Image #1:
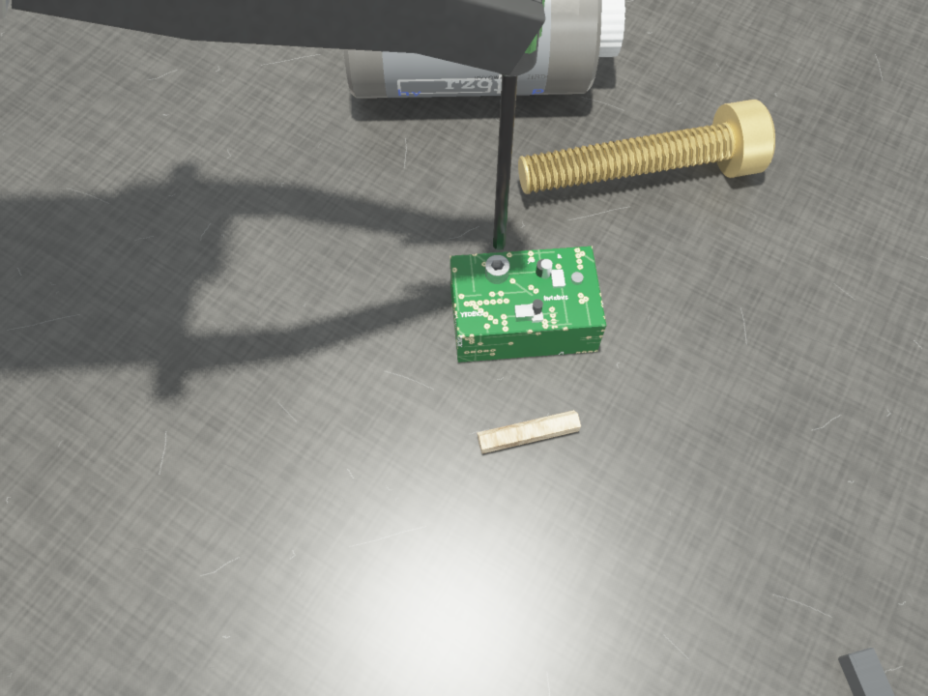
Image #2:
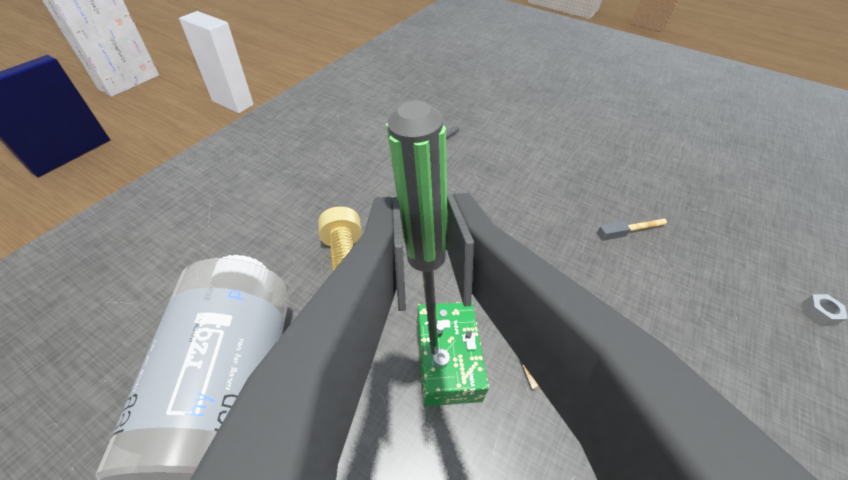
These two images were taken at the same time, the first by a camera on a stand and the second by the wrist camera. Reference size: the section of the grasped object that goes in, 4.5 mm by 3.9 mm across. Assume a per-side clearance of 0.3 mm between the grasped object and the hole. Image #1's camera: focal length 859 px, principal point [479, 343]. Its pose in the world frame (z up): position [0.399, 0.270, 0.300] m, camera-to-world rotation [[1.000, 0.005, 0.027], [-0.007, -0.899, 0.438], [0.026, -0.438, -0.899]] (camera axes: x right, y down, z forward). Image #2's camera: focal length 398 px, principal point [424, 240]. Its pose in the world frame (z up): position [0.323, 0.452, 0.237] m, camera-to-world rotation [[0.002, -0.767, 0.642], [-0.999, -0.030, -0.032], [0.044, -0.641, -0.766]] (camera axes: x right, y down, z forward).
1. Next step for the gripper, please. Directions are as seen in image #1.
Tilt the grasped object's rear end 6° nearer to the camera, pivoting on its tip. Shift the grasped object 4 mm nearer to the camera. Then slide it straight in.
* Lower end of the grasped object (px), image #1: [499, 246]
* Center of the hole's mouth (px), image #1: [497, 265]
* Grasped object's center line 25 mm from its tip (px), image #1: [501, 200]
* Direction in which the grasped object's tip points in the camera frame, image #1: [-0.02, 0.53, 0.85]
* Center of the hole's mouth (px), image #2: [441, 356]
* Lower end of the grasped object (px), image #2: [434, 351]
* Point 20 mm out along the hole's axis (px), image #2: [444, 340]
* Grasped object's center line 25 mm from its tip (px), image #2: [432, 329]
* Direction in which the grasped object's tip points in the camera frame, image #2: [0.06, 0.64, 0.77]
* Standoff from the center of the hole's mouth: 6 mm
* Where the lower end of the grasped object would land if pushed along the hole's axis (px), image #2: [433, 356]
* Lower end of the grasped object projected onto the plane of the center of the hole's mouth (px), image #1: [498, 255]
